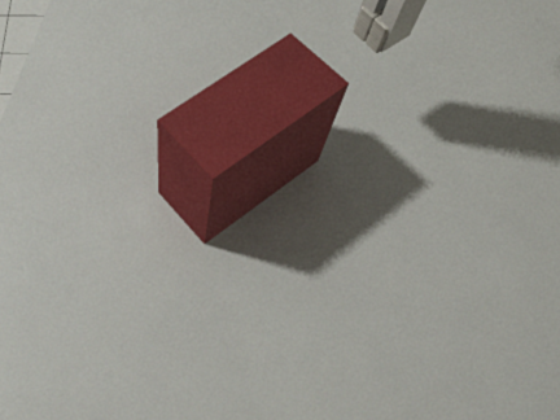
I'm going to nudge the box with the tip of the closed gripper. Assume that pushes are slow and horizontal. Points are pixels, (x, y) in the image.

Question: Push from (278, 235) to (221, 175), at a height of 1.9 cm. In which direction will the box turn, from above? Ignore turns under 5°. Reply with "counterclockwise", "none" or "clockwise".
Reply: clockwise
